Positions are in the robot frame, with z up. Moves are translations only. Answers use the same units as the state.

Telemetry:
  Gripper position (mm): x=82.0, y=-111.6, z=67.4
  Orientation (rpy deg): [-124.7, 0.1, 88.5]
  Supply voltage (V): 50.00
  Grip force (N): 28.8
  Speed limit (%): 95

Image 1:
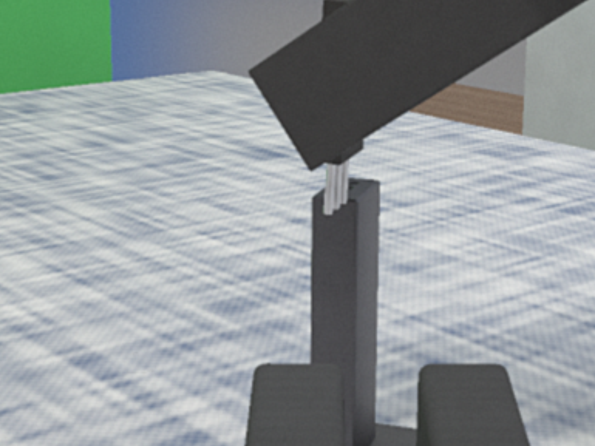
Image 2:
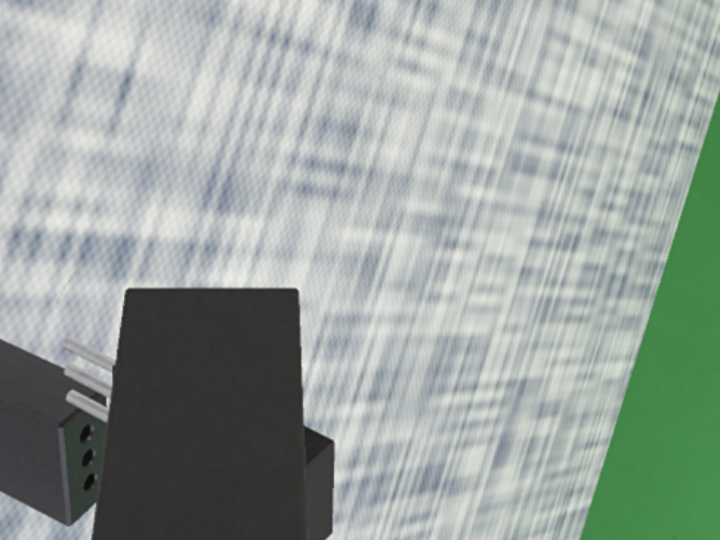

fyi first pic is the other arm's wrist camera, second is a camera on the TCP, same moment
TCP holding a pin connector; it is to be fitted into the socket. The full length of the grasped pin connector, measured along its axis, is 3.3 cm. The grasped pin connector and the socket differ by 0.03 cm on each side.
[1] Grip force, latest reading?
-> 28.8 N
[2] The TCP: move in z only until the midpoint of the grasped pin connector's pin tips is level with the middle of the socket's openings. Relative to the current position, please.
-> x=0.0, y=0.0, z=-0.2
